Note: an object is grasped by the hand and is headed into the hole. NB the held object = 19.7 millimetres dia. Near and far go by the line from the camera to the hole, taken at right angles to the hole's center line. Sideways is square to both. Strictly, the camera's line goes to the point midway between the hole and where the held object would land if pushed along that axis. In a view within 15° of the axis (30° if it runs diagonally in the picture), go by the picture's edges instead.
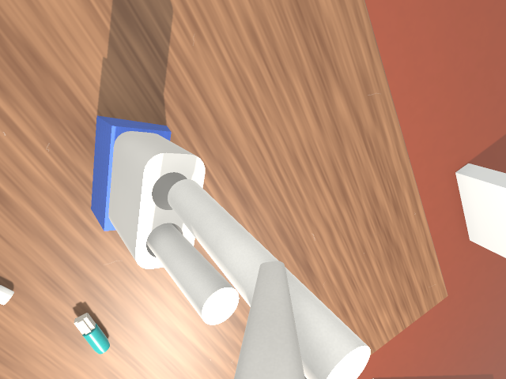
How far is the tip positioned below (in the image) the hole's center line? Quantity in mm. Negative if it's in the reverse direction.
-3.1
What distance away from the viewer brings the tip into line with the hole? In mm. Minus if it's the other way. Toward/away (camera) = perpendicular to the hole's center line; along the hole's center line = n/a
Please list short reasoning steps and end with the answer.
Tip at [183, 194], hole at [171, 191]
Gap along the axis ≈ 10.9 mm
Pushed straight in, it lands at [176, 188]
Its miss has a component of 1.3 px away from the viewer
Scale that way ≈ 1.49 px/mm
Offset = 1.3 / 1.49 = 0.9 mm
=> -0.9
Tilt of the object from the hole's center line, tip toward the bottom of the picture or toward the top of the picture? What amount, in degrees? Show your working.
Tip at [183, 194]
50 mm back along its center line: [225, 240]
If it were straight, that would be at [229, 231]
The difference has a component of 9.4 px toward the bottom of the picture
At about 2.23 px/mm, that's 9.4 / 2.23 = 4.2 mm
Its back end leans asin(4.2 / 50) = 5° that way, so its tip points toward the top of the picture
=> 5 degrees up
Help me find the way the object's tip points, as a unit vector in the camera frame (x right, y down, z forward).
[-0.54, -0.41, 0.74]
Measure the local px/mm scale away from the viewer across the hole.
1.5
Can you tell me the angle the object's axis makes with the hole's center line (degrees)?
5
